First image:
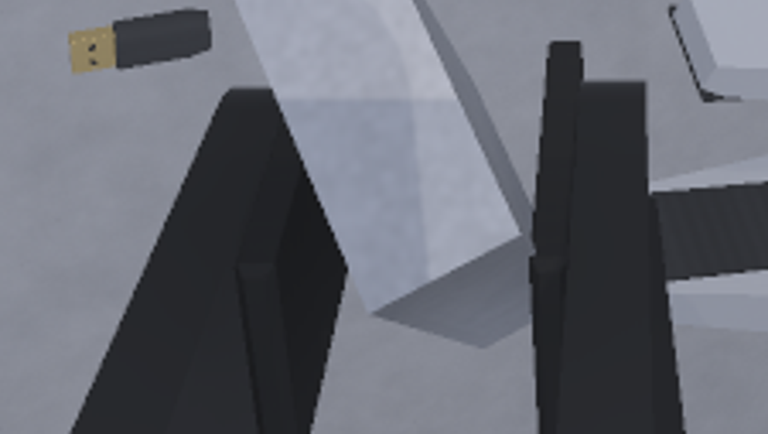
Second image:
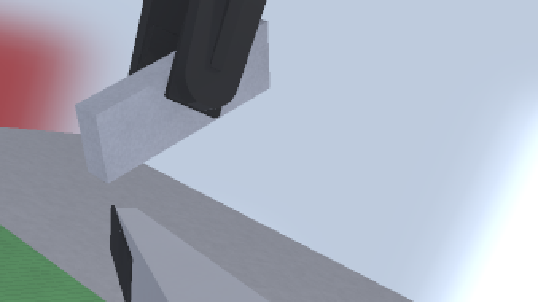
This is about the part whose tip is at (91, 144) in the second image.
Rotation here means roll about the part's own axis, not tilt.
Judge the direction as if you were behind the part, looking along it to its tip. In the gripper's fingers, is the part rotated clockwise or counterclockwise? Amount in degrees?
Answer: 26 degrees counterclockwise
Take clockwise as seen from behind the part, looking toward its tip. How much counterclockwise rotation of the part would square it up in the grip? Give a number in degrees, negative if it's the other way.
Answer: -26
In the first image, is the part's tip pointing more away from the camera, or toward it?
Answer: Away
